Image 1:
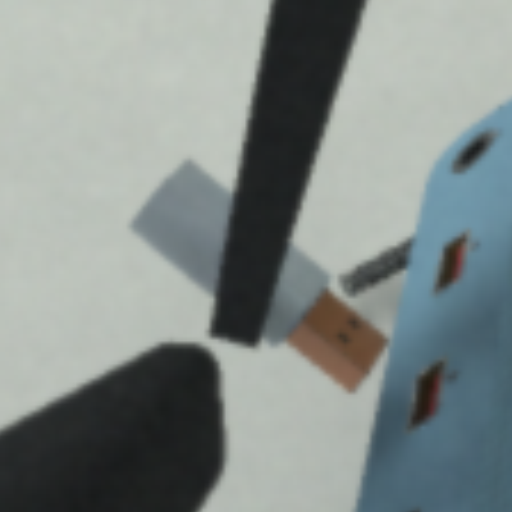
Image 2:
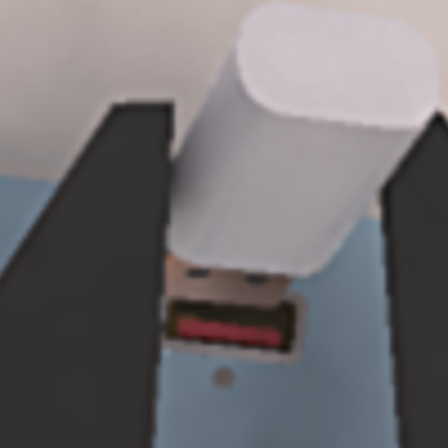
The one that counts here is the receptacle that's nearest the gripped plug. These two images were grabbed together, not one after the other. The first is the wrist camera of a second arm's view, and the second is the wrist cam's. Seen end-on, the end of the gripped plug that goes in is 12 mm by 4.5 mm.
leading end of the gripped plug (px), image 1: (371, 366)
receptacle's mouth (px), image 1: (427, 394)
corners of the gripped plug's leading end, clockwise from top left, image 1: (391, 339), (369, 374), (351, 395), (373, 359)
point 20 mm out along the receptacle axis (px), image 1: (329, 306)
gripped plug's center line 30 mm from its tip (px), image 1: (206, 231)
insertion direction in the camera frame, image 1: [0.62, 0.66, 0.42]
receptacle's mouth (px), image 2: (230, 320)
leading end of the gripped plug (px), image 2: (211, 278)
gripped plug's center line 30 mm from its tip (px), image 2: (306, 120)
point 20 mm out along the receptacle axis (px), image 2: (231, 271)
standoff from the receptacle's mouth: 9.5 mm
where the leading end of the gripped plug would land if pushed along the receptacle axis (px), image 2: (212, 301)
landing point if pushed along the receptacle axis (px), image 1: (417, 408)

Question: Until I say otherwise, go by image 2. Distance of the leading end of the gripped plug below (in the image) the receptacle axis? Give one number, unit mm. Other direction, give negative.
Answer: -1.8

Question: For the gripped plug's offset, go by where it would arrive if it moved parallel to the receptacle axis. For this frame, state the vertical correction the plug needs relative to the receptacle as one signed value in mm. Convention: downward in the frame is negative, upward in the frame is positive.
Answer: -1.8 mm

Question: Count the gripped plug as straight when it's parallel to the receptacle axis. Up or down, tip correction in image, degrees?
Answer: Up 11.1°

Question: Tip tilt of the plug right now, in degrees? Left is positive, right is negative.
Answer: +14.4°

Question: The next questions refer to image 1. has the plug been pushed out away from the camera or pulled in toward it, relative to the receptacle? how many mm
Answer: pulled in toward the camera, 0.8 mm

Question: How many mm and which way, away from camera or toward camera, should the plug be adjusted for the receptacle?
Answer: 0.8 mm away from the camera.
